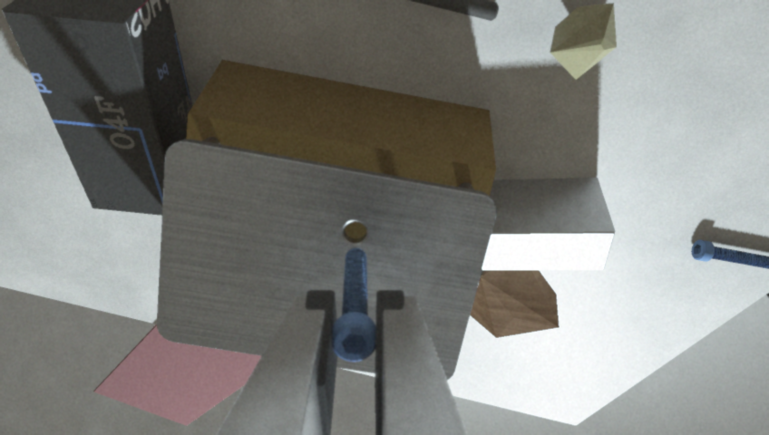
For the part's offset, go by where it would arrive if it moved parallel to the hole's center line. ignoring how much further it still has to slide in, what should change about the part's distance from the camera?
make it closer

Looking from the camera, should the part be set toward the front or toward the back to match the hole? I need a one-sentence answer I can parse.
It should be set toward the front.

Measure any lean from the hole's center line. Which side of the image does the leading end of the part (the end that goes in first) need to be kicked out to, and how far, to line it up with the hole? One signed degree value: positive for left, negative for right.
-3°

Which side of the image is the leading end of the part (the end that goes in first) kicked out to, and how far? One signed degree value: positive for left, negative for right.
3°

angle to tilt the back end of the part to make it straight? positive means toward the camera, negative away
+2°

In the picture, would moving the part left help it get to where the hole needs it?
Yes

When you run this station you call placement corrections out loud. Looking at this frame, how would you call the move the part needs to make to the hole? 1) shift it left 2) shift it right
1

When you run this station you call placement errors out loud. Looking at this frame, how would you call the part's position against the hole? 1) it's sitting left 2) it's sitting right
2
